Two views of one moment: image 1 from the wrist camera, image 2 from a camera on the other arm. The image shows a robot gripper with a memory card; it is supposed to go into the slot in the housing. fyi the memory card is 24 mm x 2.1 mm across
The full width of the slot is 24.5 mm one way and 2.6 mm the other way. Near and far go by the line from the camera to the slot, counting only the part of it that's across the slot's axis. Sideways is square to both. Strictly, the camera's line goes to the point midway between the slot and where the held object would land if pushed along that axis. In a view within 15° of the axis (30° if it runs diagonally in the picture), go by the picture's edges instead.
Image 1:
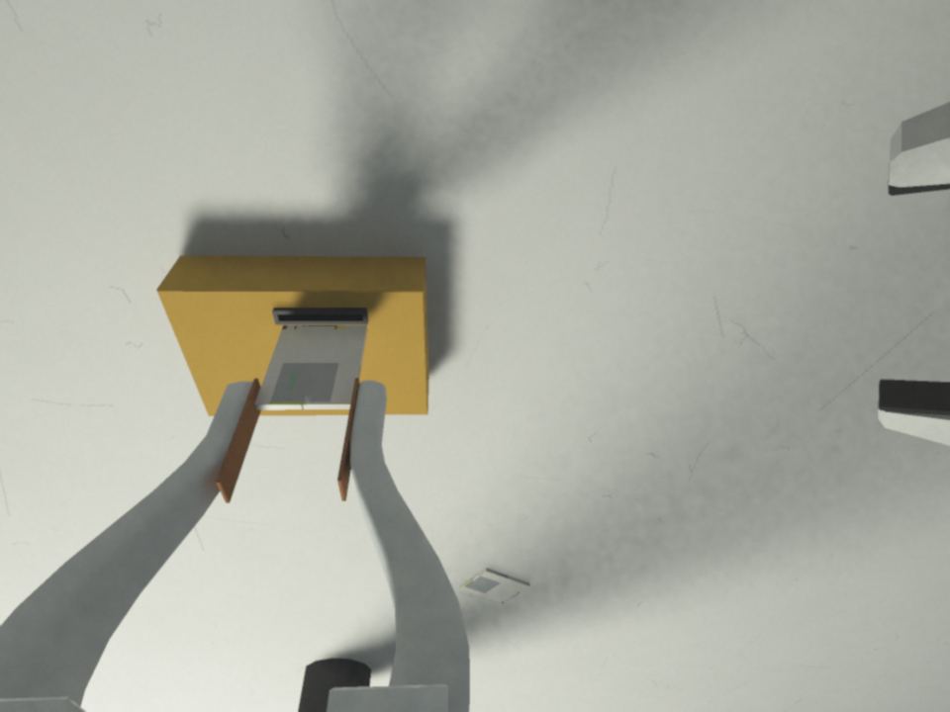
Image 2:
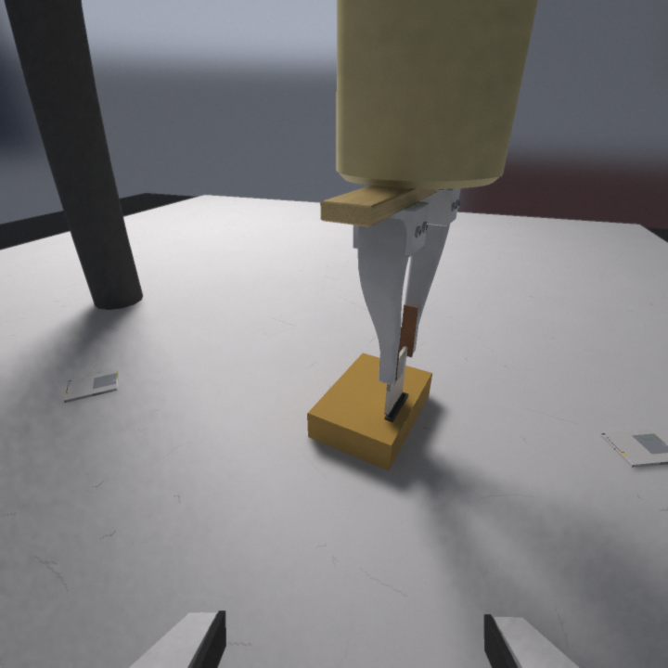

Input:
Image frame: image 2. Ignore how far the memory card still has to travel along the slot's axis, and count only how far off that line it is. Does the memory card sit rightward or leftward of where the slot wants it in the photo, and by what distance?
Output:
Leftward, 2 mm

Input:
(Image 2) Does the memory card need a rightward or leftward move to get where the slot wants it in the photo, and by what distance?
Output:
Rightward, 2 mm

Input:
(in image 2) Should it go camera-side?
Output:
No.
